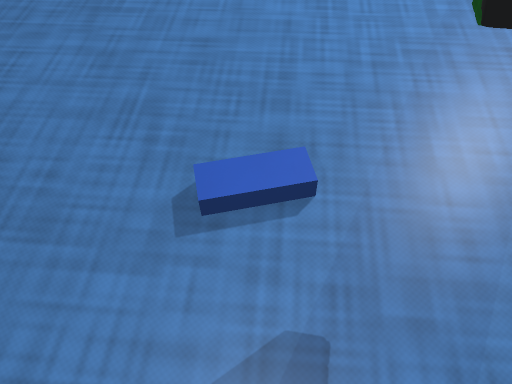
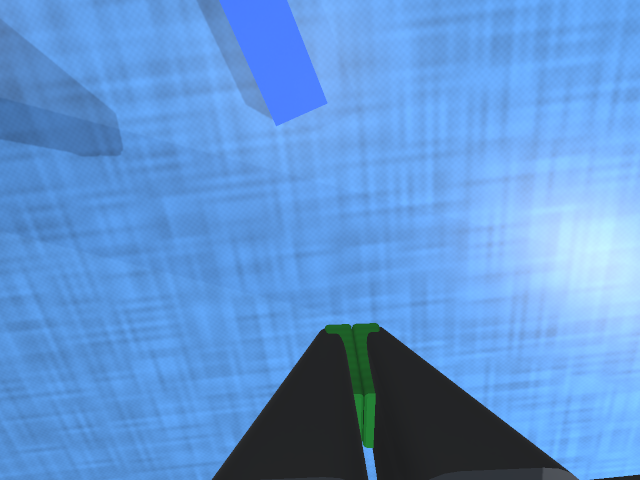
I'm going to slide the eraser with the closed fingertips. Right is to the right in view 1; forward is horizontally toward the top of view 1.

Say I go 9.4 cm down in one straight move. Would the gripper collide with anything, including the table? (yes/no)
yes
